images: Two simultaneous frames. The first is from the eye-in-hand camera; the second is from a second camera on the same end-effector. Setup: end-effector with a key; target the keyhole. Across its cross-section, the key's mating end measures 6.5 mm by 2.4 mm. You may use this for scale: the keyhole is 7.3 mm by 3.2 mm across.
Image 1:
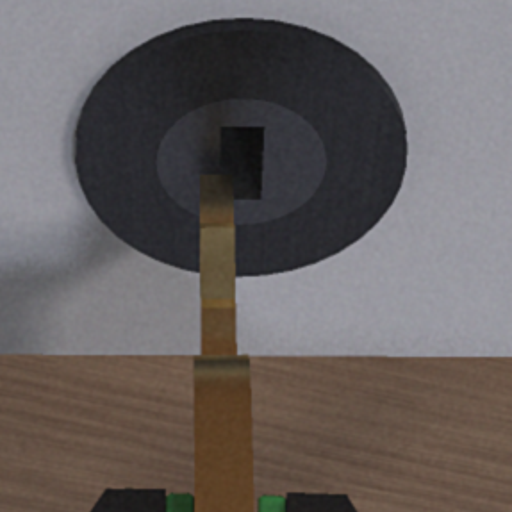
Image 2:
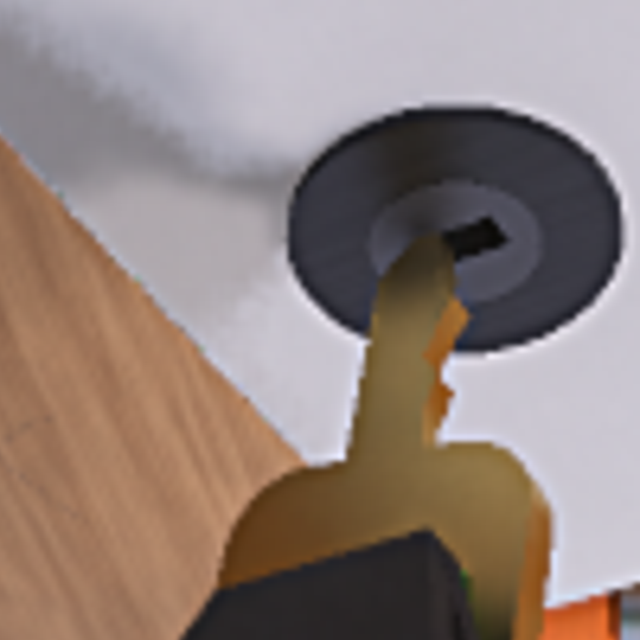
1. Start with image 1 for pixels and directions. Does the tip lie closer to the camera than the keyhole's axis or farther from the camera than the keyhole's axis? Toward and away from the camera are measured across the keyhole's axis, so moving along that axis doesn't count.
Farther

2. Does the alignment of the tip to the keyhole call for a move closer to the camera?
Yes

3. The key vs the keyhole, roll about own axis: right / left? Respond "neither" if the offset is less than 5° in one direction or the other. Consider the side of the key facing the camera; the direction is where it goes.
neither

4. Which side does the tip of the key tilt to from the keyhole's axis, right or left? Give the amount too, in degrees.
Left, 0.5°

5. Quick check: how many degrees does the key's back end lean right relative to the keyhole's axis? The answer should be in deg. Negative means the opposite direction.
0.5

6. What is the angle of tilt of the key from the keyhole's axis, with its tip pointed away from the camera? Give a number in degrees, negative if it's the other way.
-9.8

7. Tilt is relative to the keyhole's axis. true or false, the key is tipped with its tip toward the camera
true
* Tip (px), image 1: (215, 183)
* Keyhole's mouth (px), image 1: (241, 163)
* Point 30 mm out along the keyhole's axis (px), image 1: (247, 500)
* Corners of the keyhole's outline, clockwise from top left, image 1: (220, 126), (264, 126), (261, 199), (219, 199)
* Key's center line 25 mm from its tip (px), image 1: (220, 492)
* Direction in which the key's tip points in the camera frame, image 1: [-0.02, -0.85, 0.52]
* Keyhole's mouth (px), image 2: (455, 245)
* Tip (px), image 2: (434, 245)
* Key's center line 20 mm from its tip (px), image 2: (392, 484)
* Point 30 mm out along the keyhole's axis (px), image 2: (465, 599)
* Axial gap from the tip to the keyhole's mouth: 1 mm
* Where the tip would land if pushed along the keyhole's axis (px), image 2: (434, 233)
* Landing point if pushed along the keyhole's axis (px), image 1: (215, 171)
